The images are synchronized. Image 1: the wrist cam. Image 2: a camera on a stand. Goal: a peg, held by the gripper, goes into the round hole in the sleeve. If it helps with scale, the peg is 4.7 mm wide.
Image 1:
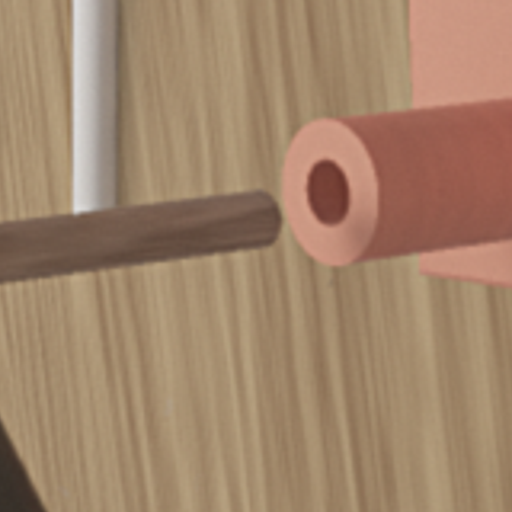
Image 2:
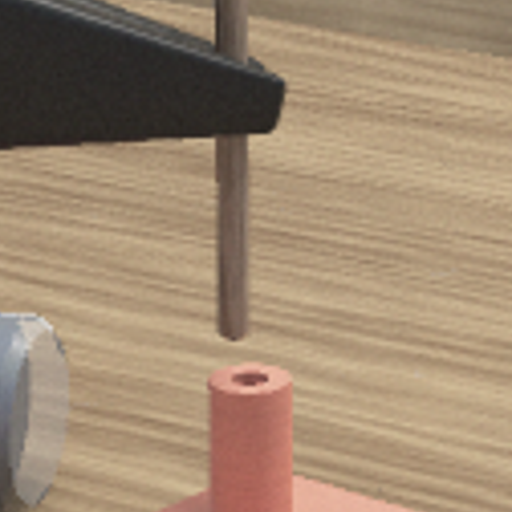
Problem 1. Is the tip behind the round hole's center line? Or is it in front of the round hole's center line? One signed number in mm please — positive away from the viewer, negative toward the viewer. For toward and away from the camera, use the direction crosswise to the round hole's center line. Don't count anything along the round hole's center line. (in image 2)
-1

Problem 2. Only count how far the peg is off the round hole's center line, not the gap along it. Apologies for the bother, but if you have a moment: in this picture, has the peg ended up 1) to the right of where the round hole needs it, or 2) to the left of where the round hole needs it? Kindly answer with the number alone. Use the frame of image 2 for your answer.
2

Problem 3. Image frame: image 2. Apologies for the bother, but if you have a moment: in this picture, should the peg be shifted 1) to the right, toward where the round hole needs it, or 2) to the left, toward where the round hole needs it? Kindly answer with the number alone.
1
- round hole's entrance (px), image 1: (327, 192)
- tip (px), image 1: (270, 217)
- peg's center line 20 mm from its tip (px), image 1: (35, 248)
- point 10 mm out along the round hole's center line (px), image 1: (218, 207)
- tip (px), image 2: (234, 336)
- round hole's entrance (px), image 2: (249, 378)
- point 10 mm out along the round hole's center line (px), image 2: (249, 312)
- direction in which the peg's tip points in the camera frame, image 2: [0.00, 0.98, 0.21]
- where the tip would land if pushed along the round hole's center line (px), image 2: (234, 380)
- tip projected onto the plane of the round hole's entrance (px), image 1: (344, 207)

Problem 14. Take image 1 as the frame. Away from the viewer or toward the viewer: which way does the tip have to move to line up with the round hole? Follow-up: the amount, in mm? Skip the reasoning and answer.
away, 2 mm

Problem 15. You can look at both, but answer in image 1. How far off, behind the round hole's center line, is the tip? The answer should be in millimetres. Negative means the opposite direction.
-2

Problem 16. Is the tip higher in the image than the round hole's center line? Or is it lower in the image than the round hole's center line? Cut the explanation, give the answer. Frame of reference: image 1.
lower

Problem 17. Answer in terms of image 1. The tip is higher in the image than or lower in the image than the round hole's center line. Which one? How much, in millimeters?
lower, 1 mm
